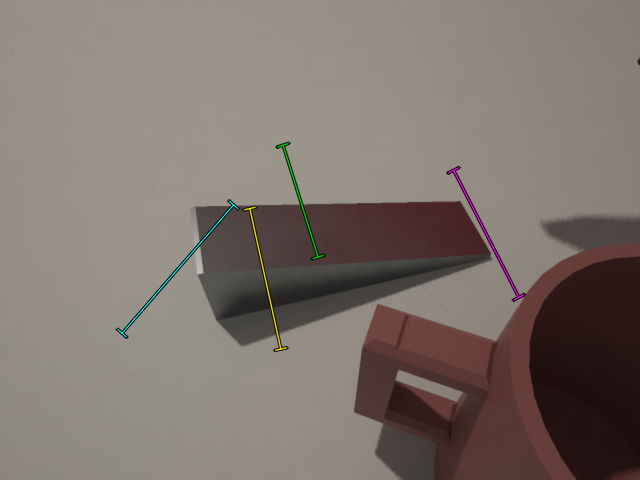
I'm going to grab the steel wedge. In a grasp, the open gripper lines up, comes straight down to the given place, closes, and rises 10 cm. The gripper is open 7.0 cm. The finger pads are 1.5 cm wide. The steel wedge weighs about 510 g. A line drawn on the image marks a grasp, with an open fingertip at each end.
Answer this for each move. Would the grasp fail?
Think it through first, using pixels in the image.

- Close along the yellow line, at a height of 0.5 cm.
Open fingertips: (249, 208) and (280, 349)
Way in: clear.
The fingers overlap it by 2.4 cm from their tips.
Width at the pads: 3.0 cm
Once gripped, the pads press on it head-on.
Weight: about 510 g
Center of mass: (310, 250), 2.0 cm horizontally from the middle of where it's gripped
The pads can hold that.
Answer: No.
